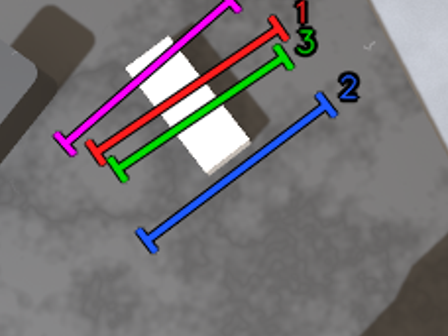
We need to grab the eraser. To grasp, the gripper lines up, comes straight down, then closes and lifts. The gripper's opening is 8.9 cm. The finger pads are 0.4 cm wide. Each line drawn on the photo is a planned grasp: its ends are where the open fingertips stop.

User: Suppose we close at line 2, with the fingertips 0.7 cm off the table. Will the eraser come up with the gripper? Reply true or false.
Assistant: false
